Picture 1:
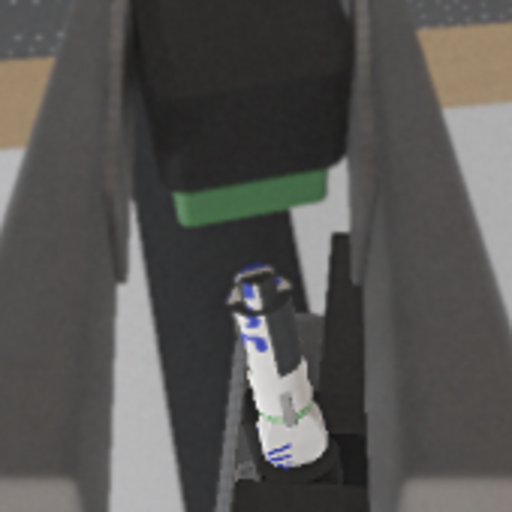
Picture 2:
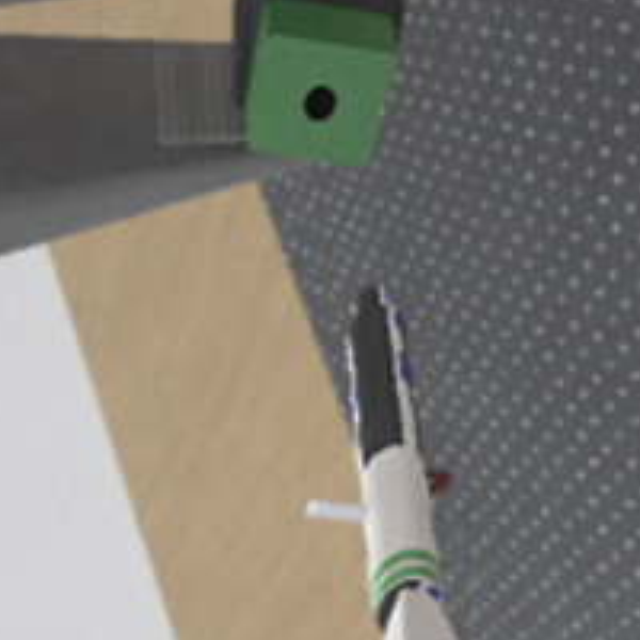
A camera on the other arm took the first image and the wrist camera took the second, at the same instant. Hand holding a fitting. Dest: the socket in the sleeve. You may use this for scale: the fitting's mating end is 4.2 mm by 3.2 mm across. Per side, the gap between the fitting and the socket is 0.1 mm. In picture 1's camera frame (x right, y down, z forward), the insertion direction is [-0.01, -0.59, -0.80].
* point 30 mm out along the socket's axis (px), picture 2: x=333, y=321

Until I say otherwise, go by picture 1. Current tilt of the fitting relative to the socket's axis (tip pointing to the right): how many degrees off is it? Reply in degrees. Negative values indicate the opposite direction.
-6

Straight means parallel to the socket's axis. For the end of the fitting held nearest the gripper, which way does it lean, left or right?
right
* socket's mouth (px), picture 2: x=320, y=103
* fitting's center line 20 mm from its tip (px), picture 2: x=390, y=460

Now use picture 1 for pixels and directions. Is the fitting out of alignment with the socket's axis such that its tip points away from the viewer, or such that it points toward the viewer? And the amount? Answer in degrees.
1° toward

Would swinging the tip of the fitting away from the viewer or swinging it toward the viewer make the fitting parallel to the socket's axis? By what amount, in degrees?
1° away
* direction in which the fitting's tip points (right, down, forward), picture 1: [-0.12, -0.58, -0.81]
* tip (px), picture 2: x=371, y=300
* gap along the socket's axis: 29 mm
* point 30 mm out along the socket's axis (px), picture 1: x=244, y=308

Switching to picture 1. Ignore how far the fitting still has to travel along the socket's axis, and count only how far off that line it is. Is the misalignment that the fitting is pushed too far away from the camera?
Yes
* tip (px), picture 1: x=254, y=274
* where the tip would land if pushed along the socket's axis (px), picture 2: x=354, y=94
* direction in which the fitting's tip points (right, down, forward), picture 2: [-0.08, -0.75, 0.66]
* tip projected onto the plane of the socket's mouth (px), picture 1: x=253, y=126
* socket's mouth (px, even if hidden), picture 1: x=241, y=156
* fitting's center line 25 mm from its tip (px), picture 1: x=278, y=372

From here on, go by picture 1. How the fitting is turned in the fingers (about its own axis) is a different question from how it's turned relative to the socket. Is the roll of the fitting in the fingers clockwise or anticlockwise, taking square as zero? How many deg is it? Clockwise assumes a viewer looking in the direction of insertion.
19° clockwise

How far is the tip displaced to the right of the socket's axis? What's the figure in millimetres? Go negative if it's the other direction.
1

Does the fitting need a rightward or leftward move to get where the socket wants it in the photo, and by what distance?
Leftward, 1 mm

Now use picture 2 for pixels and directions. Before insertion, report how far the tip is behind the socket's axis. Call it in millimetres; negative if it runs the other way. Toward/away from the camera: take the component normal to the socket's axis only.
-1

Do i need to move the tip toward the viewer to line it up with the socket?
no
